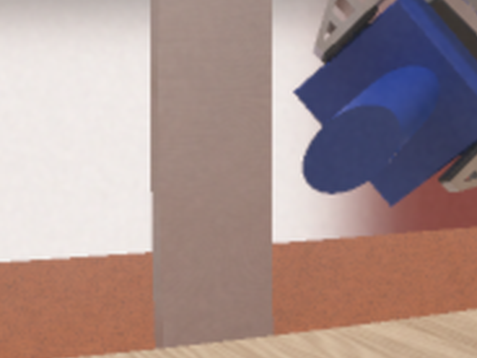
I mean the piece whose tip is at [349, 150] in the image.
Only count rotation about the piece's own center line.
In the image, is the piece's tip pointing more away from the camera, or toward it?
toward

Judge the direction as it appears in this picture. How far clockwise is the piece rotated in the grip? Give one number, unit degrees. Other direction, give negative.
+4
